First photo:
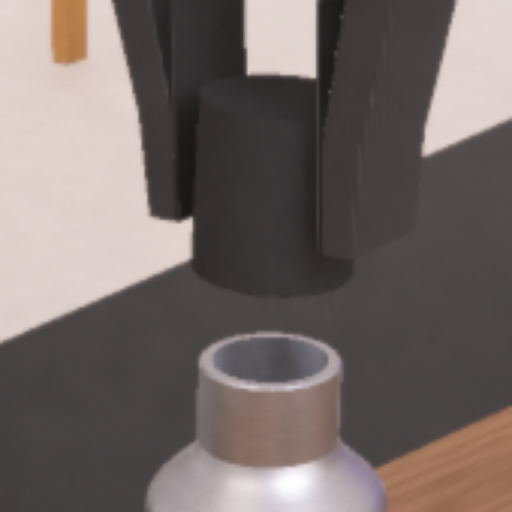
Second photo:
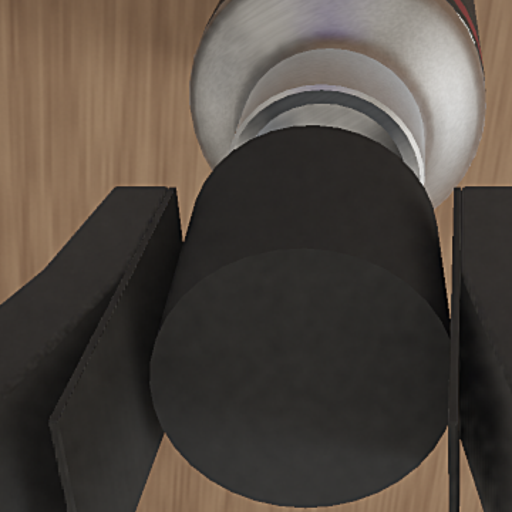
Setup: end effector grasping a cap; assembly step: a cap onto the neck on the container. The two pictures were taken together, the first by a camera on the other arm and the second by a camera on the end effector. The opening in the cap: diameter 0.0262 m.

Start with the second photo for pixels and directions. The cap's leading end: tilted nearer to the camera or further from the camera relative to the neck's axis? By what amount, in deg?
Further, 1°

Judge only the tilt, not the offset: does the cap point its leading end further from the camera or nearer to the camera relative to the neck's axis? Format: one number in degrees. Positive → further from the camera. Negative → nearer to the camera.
1

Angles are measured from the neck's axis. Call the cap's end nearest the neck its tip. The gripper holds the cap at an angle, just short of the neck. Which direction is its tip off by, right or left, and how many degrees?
Left, 3 degrees

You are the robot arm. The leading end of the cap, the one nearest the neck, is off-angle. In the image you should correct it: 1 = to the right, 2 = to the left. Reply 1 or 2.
1
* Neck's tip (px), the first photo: [270, 359]
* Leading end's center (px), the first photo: [272, 267]
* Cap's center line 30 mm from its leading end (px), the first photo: [283, 103]
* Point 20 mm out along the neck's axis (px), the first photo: [272, 253]
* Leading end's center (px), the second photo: [314, 241]
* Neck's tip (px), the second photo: [325, 180]
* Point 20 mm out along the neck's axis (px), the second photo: [313, 251]
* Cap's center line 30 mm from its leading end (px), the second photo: [305, 378]
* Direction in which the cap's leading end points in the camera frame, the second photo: [-0.06, -0.48, 0.88]
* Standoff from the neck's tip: 17 mm
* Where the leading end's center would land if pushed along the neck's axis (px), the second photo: [325, 180]
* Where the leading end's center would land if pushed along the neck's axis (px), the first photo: [270, 359]

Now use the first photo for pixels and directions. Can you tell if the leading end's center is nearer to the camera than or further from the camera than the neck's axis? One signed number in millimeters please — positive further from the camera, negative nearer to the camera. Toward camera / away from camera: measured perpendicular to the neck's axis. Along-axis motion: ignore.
0

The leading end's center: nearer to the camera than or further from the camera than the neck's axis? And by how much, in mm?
0 mm

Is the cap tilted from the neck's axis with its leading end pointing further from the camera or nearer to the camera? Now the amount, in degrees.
Further, 1°

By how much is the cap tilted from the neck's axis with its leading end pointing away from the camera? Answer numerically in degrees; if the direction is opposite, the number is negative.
1
